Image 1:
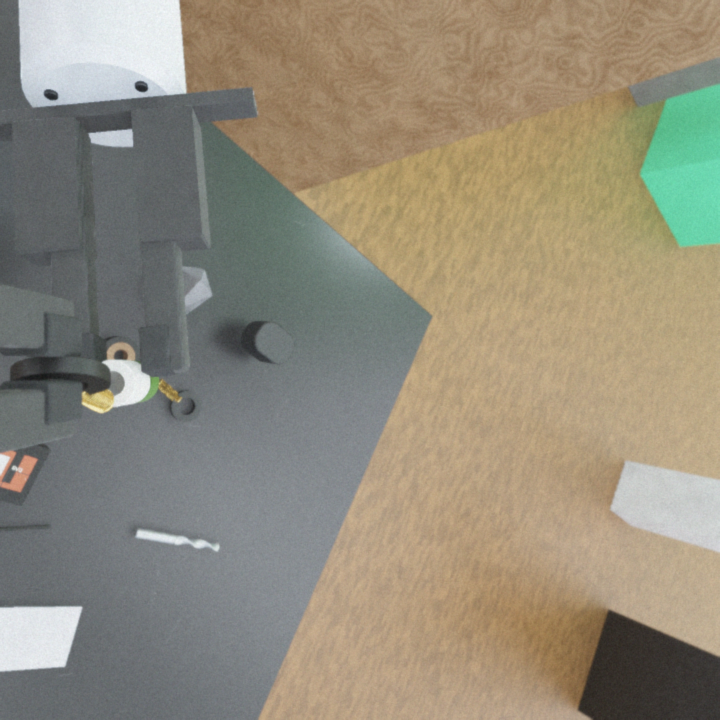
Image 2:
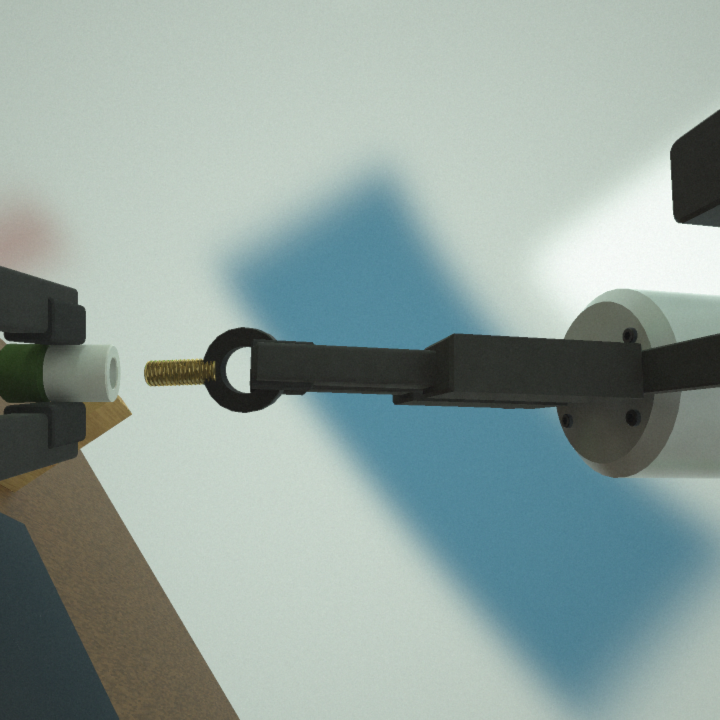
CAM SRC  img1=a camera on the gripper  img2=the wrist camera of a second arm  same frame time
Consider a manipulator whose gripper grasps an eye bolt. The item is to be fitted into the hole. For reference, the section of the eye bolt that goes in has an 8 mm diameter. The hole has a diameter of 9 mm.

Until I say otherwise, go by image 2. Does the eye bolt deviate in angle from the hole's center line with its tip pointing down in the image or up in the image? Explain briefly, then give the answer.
Tip at (149, 373)
20 mm back along its center line: (214, 371)
If it were straight, that would be at (218, 373)
The difference has a component of 2.4 px up in the image
At about 3.34 px/mm, that's 2.4 / 3.34 = 0.7 mm
Its rear end leans asin(0.7 / 20) = 2° that way, so its tip points down in the image
Answer: Down
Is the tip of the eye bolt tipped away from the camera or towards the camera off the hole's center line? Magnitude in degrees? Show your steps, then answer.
If it were straight, the eye bolt would be seen about 80° from end-on
It's seen about 64° from end-on
Its rear end leans 80 - 64 = 16° towards the camera, so its tip points away from the camera
Answer: Away, 16 degrees
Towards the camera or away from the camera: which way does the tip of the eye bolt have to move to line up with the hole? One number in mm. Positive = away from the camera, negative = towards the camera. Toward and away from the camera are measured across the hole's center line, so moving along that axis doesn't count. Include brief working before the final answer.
Image 2: tip at (149, 373), hole at (113, 373)
Image 1: tip at (103, 401), hole at (111, 383)
Let g be the gap along the axis, d the offset away from image 2's camera, and s the offset downward in image 2
s ≈ 0.1 mm
In image 2 it looks 9.9 mm out along the axis: 0.97 g + 0.23 d = 9.9
In image 1 it looks 5.7 mm across the axis (down is positive): 1.0 d + 0.04 s = 5.7
Solving: g = 8.9 mm, d = 5.7 mm
Answer: -5.7
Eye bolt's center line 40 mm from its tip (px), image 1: (43, 366)
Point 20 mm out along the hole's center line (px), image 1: (86, 385)
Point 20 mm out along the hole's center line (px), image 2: (186, 373)
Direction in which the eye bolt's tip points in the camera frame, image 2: [-0.99, 0.04, 0.11]
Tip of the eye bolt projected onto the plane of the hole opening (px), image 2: (118, 373)
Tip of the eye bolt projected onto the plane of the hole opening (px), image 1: (113, 399)
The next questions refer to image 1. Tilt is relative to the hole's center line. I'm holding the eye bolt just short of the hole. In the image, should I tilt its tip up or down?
Up
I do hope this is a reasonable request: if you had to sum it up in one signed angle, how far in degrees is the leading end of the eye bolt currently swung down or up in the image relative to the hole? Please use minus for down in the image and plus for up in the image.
-16°
